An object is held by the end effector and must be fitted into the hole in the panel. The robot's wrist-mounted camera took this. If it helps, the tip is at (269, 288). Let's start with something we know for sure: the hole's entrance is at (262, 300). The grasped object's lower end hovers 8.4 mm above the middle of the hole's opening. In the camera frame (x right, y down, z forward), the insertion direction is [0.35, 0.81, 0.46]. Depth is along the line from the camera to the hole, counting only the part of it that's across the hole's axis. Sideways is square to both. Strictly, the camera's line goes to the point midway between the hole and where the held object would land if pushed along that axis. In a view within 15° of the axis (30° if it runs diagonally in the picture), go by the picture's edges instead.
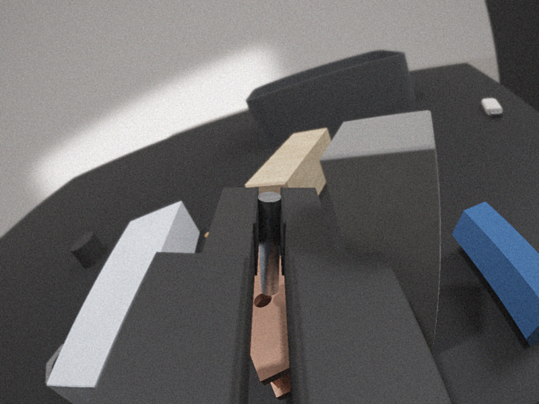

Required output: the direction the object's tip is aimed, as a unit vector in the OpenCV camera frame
[0.00, 0.89, 0.46]
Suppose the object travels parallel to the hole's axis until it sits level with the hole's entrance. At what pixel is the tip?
(276, 301)
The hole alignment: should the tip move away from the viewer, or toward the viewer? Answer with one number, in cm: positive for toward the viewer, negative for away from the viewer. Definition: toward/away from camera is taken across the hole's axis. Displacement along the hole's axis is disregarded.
-0.49
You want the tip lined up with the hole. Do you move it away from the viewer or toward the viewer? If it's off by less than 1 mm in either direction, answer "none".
away
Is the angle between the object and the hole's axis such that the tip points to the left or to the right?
left
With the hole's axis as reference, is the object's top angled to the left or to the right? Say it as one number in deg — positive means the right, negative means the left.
+20
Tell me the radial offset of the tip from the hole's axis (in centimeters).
0.69
